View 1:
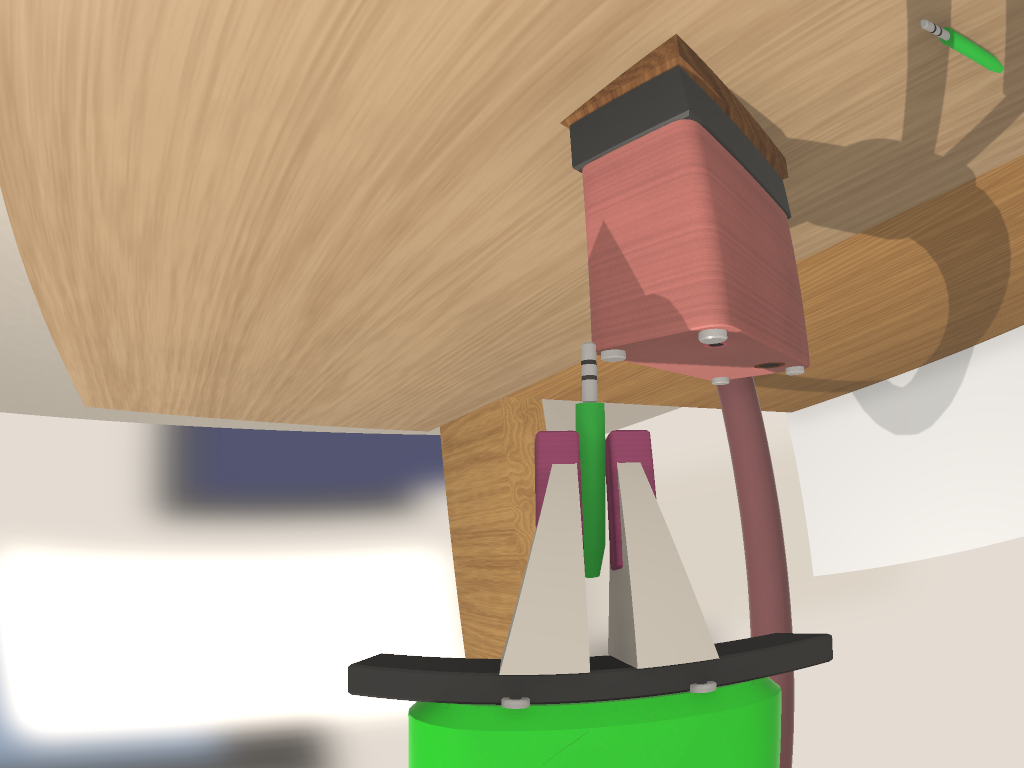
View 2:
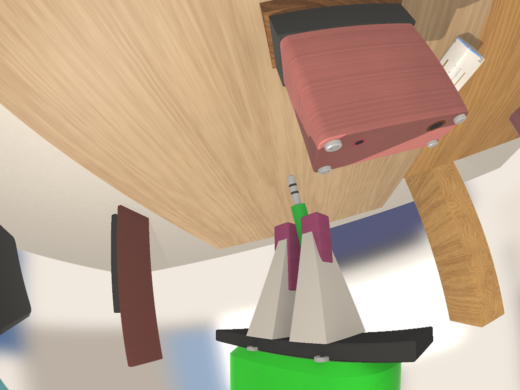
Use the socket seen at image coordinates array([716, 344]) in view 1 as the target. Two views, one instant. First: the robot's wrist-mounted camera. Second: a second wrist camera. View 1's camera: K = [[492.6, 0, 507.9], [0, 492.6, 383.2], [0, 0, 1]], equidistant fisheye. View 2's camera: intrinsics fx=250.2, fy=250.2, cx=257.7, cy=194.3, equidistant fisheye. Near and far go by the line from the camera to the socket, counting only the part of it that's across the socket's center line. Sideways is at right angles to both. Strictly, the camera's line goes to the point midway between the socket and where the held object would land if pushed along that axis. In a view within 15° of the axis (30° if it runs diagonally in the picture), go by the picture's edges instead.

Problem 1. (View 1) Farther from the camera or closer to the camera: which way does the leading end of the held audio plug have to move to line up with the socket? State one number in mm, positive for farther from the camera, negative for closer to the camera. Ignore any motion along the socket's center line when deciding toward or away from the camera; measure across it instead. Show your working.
View 1: tip at (588, 343), socket at (716, 344)
View 2: tip at (290, 176), socket at (359, 142)
Let g be the gap along the axis, d the offset away from view 1's camera, and s the offset to the right in view 1
s ≈ -31.1 mm
In view 1 it looks -2.7 mm out along the axis: 0.98 g + 0.21 d + 0.03 s = -2.7
In view 2 it looks -34.3 mm across the axis (right is positive): 0.59 d + 0.81 s = -34.3
Solving: g = 1.5 mm, d = -15.4 mm
So: +15.4
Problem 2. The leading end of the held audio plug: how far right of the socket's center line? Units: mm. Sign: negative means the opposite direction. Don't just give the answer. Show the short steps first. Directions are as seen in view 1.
Tip at (588, 343), socket at (716, 344)
Gap along the axis ≈ 1.4 mm
Pushed straight in, it lands at (588, 337)
Its miss has a component of 127.5 px left
Scale that way ≈ 4.1 px/mm
Offset = 127.5 / 4.1 = 31.1 mm
So: -31.1
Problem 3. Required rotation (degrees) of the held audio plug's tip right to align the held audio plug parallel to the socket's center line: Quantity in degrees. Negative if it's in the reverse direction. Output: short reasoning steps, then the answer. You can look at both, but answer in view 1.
Tip at (588, 343)
50 mm back along its center line: (590, 563)
If it were straight, that would be at (590, 563)
The difference has a component of 0.0 px right
At about 4.42 px/mm, that's 0.0 / 4.42 = 0.0 mm
Its back end leans asin(0.0 / 50) = 0° that way
So: 0
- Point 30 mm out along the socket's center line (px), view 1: (722, 464)
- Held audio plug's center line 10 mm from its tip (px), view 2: (295, 196)
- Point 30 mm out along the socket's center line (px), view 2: (383, 214)
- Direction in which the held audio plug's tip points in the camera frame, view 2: [-0.22, -0.95, 0.24]
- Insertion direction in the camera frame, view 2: [-0.22, -0.95, 0.24]
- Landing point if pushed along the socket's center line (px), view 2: (289, 173)
